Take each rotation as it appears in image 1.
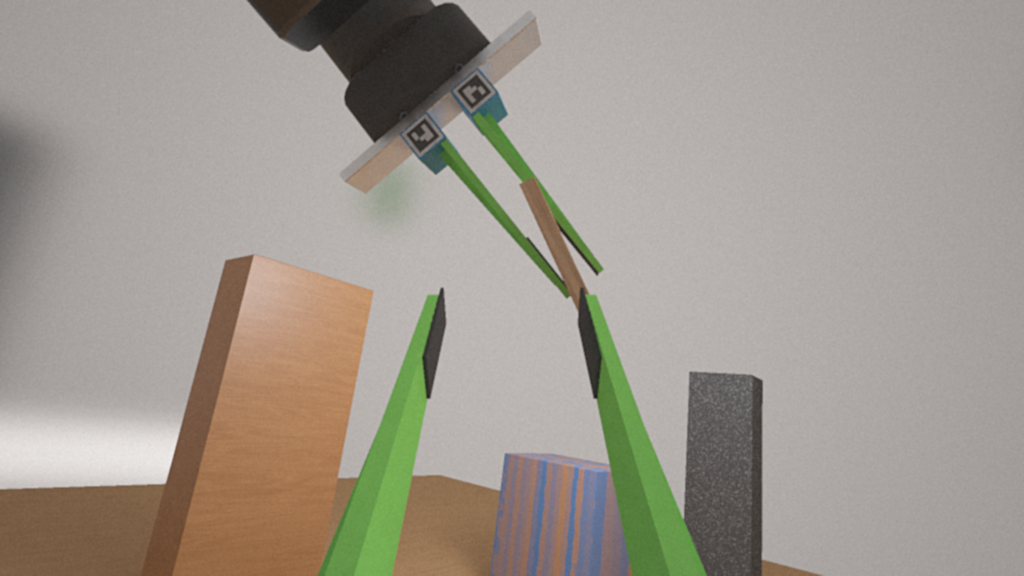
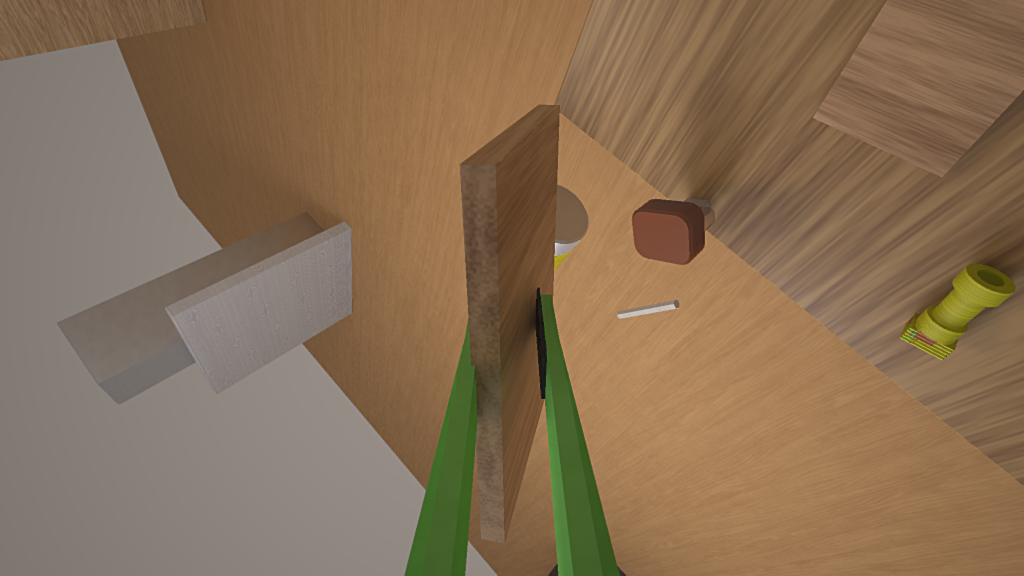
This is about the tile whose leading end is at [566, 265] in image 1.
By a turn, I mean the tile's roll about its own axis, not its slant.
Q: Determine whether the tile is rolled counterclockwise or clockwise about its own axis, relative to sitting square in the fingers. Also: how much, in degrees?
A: Clockwise, 13.7°
